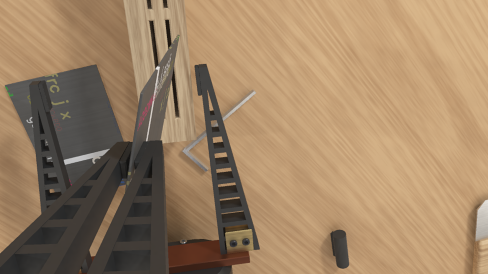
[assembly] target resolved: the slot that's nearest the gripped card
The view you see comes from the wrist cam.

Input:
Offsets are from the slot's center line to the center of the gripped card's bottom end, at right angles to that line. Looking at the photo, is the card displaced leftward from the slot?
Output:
Yes
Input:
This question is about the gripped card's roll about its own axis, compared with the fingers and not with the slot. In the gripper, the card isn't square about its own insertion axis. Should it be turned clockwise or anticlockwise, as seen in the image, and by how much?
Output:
anticlockwise, 15°
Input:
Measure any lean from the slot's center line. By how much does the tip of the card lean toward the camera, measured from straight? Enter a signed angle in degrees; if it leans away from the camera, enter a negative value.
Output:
-4°
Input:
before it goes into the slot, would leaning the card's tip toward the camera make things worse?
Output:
no
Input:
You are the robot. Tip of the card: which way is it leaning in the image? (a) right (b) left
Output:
a
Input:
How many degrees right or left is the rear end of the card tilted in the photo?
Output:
10° left.
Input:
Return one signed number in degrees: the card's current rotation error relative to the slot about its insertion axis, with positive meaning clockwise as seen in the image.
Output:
15
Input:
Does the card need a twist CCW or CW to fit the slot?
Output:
It needs a 15° twist CCW.
